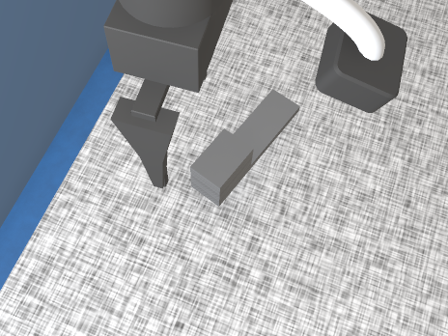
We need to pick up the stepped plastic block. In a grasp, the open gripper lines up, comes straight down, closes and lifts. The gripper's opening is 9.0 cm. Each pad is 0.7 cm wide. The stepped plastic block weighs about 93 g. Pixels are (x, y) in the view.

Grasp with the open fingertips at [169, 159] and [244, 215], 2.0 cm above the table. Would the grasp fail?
No
